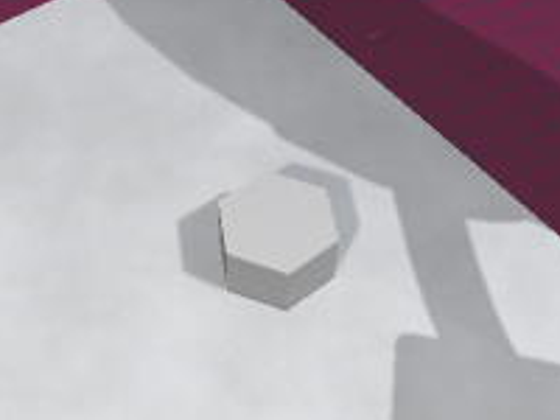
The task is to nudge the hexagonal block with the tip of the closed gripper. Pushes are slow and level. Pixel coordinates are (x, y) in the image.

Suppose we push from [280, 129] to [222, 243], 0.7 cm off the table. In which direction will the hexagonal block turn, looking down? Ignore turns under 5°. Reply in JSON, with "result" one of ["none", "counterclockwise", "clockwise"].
{"result": "counterclockwise"}
